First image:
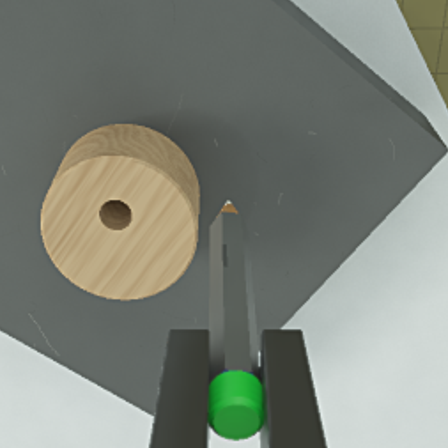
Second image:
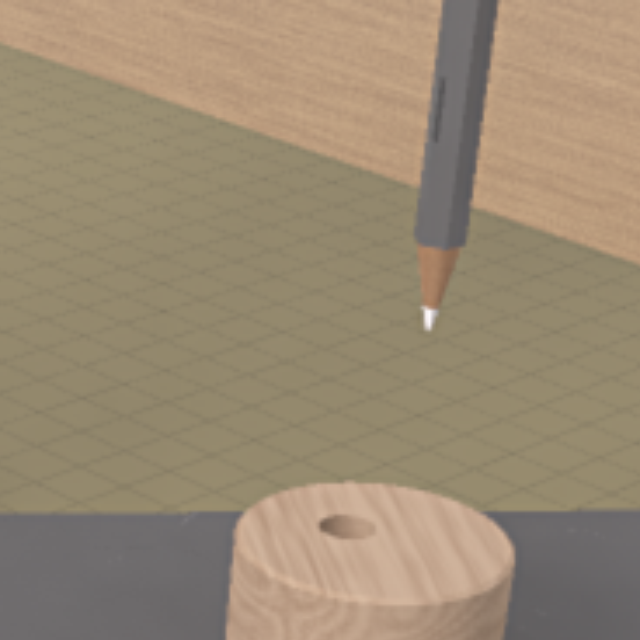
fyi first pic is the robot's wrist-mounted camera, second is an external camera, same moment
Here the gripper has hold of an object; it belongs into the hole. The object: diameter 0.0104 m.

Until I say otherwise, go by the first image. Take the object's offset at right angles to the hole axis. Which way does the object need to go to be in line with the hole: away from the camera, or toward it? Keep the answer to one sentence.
It needs to go away from the camera.
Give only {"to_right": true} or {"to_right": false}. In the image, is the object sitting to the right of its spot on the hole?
{"to_right": true}
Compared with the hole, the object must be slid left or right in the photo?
Left
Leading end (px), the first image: (228, 202)
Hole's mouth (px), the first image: (115, 215)
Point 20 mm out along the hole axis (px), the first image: (108, 242)
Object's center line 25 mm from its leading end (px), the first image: (229, 241)
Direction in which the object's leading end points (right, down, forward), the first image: [0.00, -0.59, 0.81]
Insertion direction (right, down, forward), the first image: [0.01, -0.59, 0.81]
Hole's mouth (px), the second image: (347, 527)
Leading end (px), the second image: (428, 327)
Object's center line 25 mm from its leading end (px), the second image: (445, 199)
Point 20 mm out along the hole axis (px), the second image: (359, 426)
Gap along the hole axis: 25.8 mm
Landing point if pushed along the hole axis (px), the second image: (412, 453)
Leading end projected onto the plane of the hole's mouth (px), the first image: (227, 169)
